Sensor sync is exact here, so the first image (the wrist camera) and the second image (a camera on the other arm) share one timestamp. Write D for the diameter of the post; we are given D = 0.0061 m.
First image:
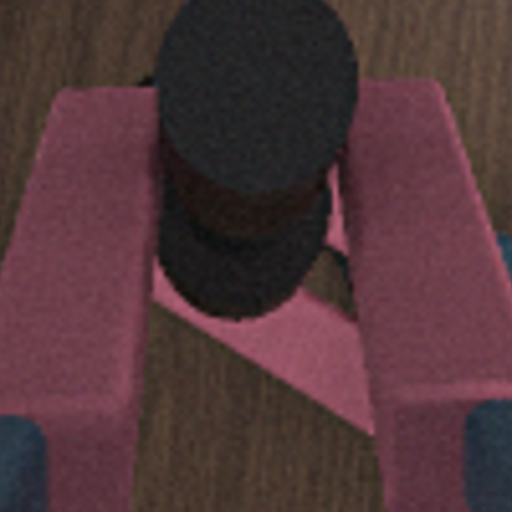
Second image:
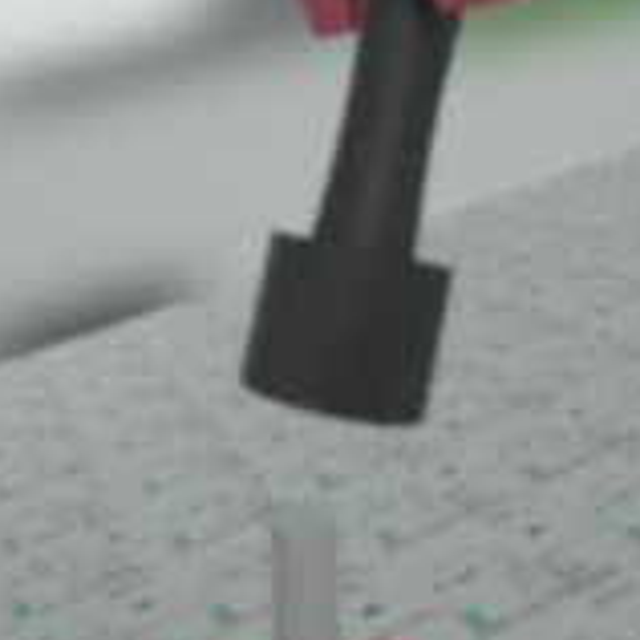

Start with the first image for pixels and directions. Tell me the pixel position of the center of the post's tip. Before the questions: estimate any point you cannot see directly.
(229, 234)
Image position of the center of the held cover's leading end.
(236, 220)
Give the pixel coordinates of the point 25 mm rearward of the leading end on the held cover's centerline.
(243, 173)
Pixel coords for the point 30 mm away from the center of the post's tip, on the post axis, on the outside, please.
(264, 299)
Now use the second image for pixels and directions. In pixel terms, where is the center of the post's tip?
(305, 516)
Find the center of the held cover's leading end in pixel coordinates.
(330, 401)
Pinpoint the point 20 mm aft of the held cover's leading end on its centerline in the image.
(375, 187)
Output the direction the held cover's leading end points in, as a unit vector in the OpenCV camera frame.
[-0.21, 0.97, -0.08]
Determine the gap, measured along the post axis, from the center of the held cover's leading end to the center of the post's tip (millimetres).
10.3
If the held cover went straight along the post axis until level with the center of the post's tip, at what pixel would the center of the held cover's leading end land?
(331, 507)
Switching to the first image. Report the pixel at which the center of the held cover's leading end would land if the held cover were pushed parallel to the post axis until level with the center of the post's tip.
(226, 203)
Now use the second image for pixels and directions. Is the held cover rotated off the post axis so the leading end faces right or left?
left
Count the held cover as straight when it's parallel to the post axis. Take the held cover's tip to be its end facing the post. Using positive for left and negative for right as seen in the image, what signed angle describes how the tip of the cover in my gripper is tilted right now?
12.7°
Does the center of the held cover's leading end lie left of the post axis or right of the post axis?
right
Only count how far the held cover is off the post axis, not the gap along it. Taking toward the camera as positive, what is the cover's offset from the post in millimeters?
-1.7 mm
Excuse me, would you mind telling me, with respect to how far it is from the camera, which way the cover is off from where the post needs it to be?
Too far from the camera
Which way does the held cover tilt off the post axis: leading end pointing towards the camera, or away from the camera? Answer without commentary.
towards
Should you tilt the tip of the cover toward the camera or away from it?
away
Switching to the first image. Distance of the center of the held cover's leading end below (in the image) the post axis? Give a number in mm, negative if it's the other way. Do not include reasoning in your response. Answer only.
-3.0
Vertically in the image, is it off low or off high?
High
